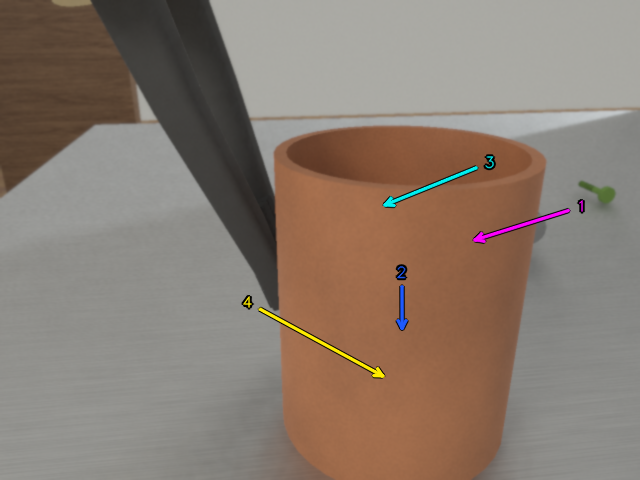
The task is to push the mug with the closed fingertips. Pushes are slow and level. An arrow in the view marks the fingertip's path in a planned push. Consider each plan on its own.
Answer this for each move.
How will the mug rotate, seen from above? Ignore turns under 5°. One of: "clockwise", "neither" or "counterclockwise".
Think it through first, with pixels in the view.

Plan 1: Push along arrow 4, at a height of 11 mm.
Center of mass: [405, 301]
Path: [260, 309] to [382, 375]
Looking along the push, its line passes 6 mm right of the center of mass.
Pushing on the right turns it counterclockwise.
Answer: counterclockwise

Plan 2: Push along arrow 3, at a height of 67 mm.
Center of mass: [405, 301]
Path: [476, 167] to [385, 204]
Looking along the push, its line passes 17 mm right of the center of mass.
Pushing on the right turns it counterclockwise.
Answer: counterclockwise
